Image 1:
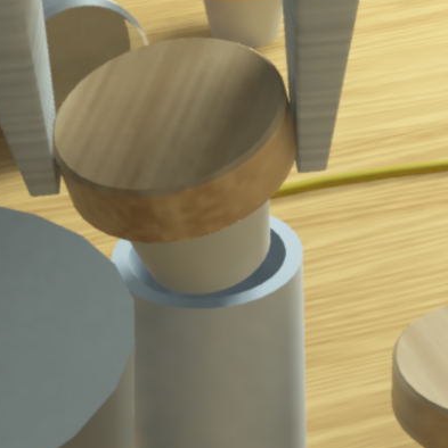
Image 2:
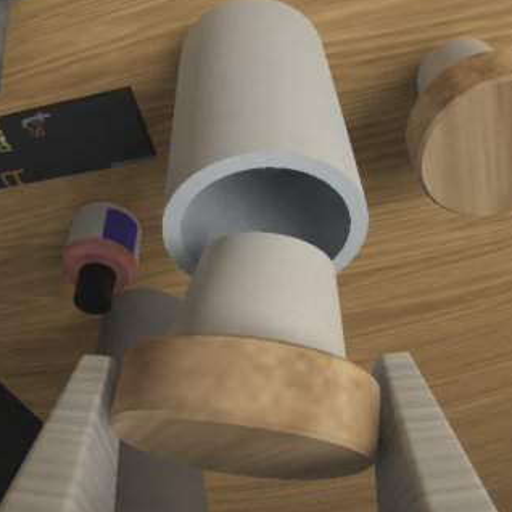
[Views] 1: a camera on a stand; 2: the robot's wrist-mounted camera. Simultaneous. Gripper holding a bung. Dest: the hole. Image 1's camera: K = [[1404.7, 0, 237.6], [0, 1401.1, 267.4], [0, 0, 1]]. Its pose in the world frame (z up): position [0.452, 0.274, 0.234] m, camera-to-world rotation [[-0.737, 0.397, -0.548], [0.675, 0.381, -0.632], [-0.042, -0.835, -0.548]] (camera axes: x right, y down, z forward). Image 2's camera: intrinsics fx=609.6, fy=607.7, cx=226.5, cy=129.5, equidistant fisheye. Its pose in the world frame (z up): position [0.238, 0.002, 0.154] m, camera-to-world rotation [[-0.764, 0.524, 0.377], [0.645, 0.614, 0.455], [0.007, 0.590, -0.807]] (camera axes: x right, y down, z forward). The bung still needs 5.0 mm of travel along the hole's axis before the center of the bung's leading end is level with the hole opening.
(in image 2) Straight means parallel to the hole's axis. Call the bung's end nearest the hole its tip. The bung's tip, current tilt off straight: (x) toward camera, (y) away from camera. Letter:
x
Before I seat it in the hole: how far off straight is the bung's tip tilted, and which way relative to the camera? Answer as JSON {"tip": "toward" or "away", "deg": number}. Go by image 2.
{"tip": "toward", "deg": 11}
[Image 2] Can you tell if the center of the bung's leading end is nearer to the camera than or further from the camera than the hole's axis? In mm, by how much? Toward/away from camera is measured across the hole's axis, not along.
5.3 mm further
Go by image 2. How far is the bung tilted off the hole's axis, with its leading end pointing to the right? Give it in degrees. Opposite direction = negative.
10
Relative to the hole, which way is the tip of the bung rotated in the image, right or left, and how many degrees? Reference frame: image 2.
Right, 10 degrees
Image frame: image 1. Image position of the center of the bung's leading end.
x=207, y=247
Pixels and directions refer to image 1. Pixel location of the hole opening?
x=207, y=254
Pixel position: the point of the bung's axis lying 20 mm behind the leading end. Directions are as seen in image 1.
x=187, y=179
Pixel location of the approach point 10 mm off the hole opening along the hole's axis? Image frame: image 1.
x=204, y=214
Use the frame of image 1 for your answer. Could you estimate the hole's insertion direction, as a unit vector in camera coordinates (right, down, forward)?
[0.04, 0.84, 0.55]
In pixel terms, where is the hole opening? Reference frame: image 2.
x=265, y=232
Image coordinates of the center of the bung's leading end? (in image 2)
x=267, y=268
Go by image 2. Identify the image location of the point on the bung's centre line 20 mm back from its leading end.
x=254, y=360
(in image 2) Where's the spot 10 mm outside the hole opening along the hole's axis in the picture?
x=268, y=270
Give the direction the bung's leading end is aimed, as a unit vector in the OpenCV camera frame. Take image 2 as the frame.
[0.15, -0.74, 0.66]
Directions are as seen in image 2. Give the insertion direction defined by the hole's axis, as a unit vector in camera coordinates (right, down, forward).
[-0.01, -0.59, 0.81]
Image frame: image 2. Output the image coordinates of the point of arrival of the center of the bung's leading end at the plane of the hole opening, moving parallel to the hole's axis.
x=266, y=250
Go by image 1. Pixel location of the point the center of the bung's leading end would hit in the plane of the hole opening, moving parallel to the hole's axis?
x=209, y=267
